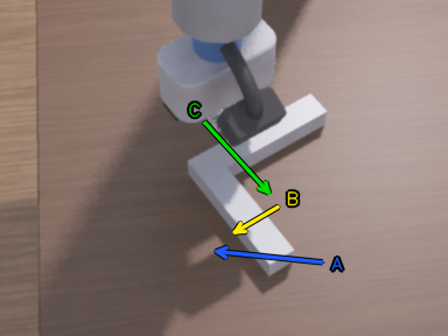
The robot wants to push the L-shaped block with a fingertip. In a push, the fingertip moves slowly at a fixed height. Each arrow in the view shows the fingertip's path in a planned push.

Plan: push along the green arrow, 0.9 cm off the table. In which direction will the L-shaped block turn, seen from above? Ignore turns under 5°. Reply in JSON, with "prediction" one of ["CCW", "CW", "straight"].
{"prediction": "straight"}
